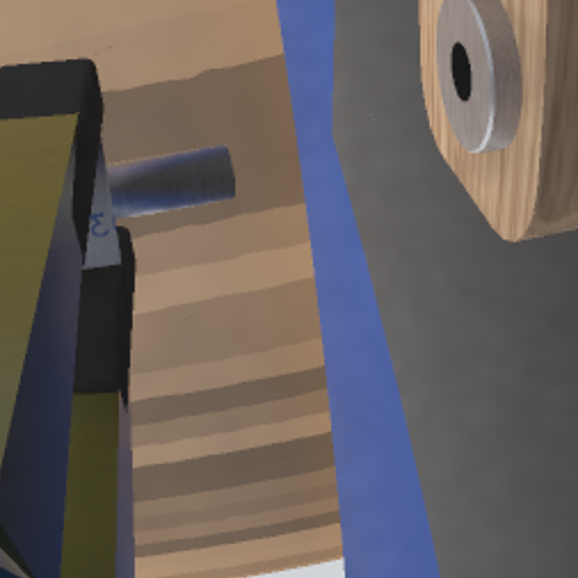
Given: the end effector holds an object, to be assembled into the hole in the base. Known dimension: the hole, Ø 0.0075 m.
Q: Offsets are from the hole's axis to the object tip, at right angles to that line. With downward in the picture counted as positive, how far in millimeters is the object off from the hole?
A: +8.3 mm
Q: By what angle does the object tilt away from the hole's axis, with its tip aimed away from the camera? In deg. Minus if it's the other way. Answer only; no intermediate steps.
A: 6.6
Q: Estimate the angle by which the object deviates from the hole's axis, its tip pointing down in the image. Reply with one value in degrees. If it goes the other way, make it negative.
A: -3.0
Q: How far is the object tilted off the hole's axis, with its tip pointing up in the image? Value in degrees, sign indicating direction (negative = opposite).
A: 3.0
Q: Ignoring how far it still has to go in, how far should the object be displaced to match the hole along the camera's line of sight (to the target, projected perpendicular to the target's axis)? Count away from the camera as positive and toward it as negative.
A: -6.7 mm
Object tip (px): [229, 171]
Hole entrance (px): [461, 71]
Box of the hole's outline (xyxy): [451, 41, 471, 102]
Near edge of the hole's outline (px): [470, 69]
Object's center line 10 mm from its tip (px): [151, 185]
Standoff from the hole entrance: 29.5 mm
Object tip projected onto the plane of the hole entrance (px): [453, 139]
